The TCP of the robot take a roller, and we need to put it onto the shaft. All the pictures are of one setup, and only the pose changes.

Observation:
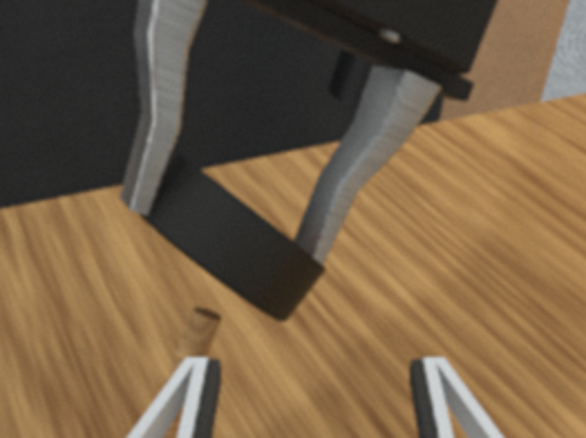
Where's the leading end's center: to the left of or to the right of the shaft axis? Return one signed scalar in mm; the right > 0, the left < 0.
-3.4
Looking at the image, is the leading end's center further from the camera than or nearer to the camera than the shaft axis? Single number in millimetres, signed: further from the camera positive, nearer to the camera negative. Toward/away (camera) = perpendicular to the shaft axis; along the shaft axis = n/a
1.5
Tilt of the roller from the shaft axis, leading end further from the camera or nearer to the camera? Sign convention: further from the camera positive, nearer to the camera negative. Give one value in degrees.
-7.9
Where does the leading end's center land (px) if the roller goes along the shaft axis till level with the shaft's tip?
(194, 306)
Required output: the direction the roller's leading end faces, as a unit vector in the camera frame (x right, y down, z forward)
[-0.61, 0.79, -0.10]
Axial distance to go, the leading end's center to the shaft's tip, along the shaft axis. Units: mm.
11.0 mm

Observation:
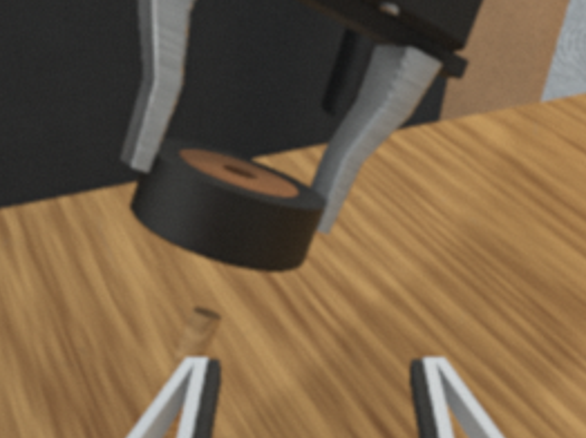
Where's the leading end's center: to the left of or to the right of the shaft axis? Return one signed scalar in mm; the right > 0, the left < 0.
-4.5
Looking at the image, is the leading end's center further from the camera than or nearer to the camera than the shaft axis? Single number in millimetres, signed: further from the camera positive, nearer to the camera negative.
8.7
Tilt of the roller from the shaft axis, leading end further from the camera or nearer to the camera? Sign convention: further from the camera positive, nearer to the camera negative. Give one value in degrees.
7.0
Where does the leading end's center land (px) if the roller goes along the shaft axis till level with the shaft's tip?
(193, 298)
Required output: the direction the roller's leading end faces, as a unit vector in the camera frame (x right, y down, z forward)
[-0.34, 0.92, 0.19]
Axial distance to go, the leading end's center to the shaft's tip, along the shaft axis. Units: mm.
18.2 mm

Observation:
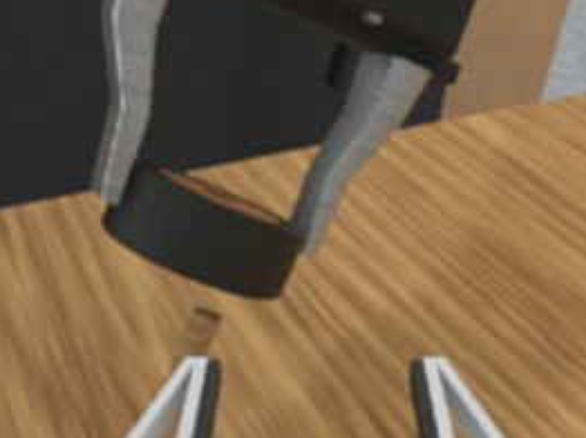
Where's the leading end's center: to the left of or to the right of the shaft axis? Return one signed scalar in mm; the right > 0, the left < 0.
-8.1
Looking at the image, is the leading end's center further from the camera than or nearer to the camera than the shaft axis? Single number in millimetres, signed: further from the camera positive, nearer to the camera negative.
-1.8
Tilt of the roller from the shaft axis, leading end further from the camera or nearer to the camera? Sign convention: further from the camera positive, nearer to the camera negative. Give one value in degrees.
-1.6
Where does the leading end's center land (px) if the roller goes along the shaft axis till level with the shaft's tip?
(175, 304)
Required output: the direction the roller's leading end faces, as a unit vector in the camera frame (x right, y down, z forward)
[-0.41, 0.91, 0.03]
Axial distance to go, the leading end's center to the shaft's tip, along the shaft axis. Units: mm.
11.7 mm

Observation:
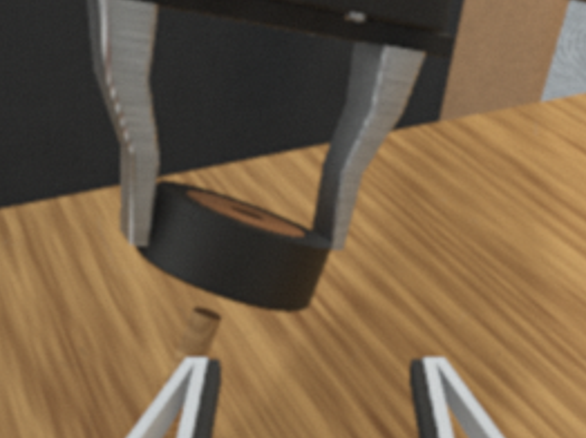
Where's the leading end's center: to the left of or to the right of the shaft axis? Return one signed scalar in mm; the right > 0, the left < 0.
0.3
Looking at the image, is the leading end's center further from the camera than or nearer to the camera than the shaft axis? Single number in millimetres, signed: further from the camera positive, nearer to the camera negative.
5.9
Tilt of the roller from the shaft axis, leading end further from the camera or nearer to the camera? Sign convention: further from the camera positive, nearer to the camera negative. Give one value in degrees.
0.1
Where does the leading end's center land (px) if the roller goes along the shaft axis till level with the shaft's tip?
(210, 307)
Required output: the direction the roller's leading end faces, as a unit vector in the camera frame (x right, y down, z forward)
[-0.35, 0.93, 0.07]
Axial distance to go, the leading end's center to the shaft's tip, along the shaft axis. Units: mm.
9.0 mm

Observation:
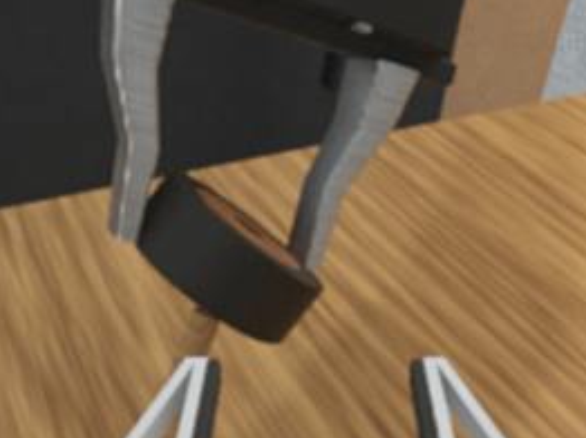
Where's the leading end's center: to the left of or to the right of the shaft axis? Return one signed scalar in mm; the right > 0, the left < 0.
-3.0
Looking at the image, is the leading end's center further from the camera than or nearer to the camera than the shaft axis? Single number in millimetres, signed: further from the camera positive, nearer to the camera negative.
-3.0
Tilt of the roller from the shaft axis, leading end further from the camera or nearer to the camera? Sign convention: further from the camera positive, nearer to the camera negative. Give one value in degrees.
-0.8
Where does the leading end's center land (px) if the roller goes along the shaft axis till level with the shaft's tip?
(194, 312)
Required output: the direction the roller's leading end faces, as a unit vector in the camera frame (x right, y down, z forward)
[-0.62, 0.78, 0.02]
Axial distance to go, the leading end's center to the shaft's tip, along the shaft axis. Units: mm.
7.7 mm

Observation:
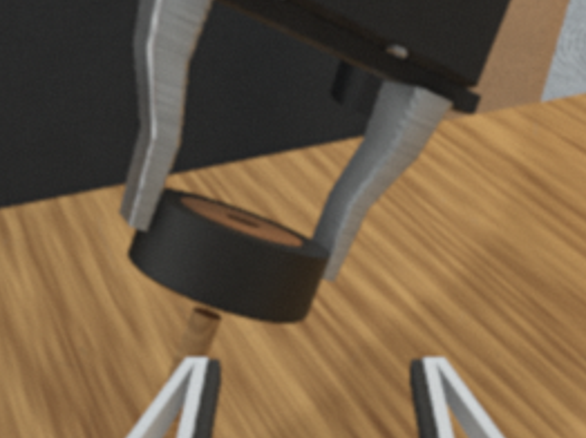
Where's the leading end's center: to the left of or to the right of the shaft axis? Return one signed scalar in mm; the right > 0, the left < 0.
0.0
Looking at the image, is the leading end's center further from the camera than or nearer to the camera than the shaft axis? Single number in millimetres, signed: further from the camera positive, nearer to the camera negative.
0.0
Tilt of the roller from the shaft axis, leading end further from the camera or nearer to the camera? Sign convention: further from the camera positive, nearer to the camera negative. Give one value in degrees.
0.0
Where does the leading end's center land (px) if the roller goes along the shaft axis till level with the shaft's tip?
(207, 313)
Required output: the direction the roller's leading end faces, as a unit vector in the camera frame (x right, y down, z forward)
[-0.36, 0.93, 0.07]
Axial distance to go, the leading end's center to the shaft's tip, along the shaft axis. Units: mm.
7.6 mm

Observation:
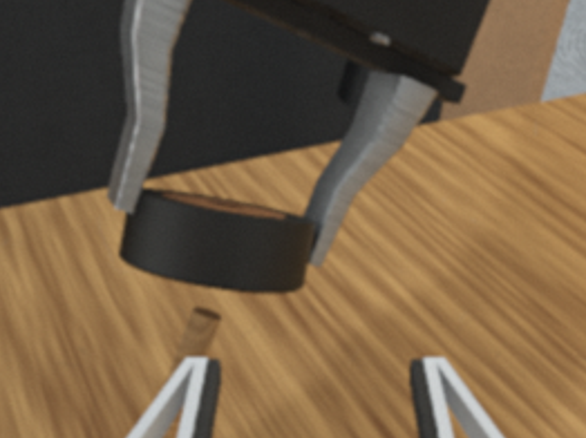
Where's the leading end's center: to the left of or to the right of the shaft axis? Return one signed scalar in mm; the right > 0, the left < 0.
-2.5
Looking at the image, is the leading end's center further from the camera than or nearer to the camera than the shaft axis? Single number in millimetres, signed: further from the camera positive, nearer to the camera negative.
3.9
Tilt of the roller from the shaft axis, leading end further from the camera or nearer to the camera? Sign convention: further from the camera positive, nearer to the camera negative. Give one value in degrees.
-2.5
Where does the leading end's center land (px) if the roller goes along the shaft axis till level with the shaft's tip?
(199, 305)
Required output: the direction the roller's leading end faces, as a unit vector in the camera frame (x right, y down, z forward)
[-0.19, 0.98, 0.04]
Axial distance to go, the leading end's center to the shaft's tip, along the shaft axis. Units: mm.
9.5 mm

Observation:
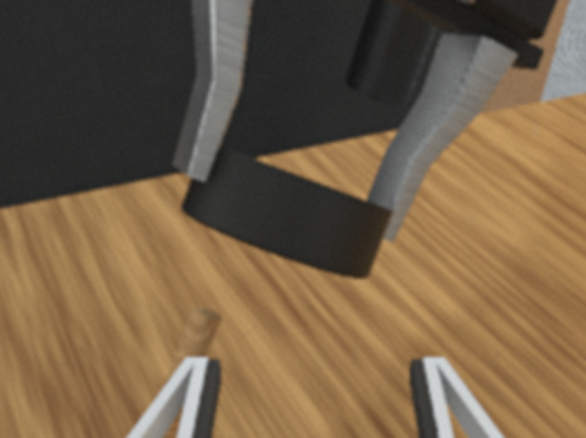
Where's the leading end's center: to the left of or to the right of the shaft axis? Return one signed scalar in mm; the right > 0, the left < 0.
9.1
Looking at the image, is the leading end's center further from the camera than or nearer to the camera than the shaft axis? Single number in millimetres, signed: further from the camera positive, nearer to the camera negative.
-8.3
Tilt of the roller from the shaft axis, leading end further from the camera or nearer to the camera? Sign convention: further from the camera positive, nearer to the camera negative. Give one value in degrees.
-3.1
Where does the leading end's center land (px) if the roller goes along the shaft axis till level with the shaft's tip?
(239, 335)
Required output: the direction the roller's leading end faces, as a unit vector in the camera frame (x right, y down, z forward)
[-0.35, 0.94, 0.01]
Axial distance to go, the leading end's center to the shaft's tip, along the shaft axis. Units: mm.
23.3 mm
